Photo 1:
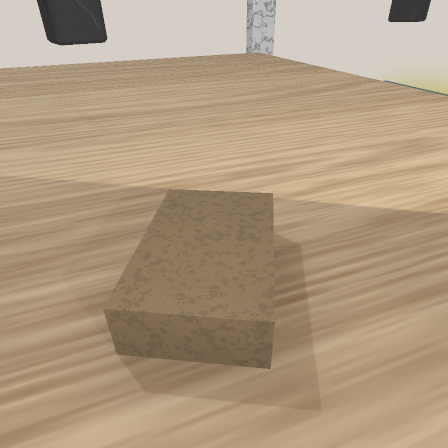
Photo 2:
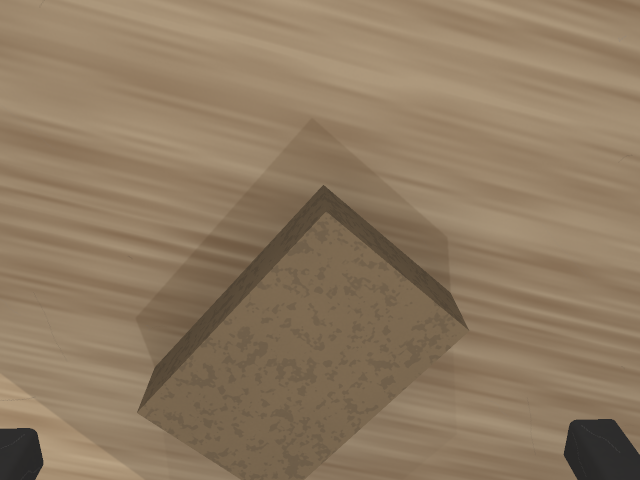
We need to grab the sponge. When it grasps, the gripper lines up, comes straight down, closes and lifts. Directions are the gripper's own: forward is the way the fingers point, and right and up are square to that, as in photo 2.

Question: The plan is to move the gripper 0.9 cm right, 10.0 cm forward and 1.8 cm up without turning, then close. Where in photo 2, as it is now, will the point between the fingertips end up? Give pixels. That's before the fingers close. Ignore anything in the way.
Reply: (332, 174)

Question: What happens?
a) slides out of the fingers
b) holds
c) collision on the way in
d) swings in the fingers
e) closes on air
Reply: e

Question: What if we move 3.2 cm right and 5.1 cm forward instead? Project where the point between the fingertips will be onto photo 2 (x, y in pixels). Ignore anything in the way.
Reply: (434, 299)

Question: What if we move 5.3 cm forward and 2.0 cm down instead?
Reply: (305, 363)

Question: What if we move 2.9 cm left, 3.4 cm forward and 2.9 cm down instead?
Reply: (182, 441)

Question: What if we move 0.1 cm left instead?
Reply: (300, 442)
